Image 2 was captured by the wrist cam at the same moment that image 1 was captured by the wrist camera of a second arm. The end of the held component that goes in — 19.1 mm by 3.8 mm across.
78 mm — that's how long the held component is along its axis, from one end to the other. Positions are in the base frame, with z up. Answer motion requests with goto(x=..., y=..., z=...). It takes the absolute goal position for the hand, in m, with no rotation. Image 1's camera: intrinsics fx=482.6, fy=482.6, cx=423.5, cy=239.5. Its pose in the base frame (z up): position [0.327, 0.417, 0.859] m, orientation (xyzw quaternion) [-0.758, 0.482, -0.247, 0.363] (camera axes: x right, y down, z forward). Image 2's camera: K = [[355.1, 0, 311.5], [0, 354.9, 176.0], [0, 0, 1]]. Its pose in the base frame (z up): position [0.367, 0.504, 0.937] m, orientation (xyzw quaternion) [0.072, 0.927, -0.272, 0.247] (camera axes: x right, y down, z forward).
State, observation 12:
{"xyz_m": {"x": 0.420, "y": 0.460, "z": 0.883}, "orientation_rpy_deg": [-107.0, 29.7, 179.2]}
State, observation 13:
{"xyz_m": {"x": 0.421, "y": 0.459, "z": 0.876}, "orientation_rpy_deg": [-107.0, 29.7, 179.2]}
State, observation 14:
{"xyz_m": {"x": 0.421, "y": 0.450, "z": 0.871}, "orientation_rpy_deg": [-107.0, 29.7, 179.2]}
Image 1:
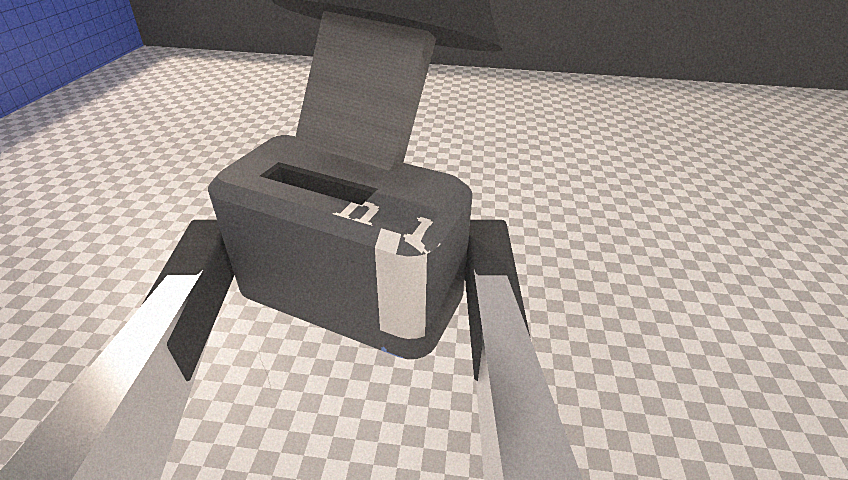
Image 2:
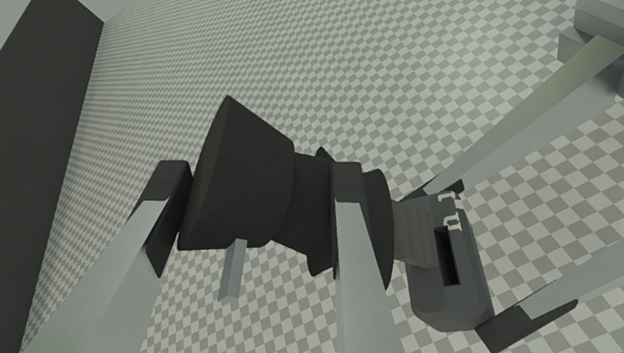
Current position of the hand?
{"x": 0.421, "y": 0.450, "z": 0.871}
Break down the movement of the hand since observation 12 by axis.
{"x": 0.001, "y": -0.010, "z": -0.012}
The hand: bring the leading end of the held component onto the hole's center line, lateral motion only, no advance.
goto(x=0.418, y=0.454, z=0.871)
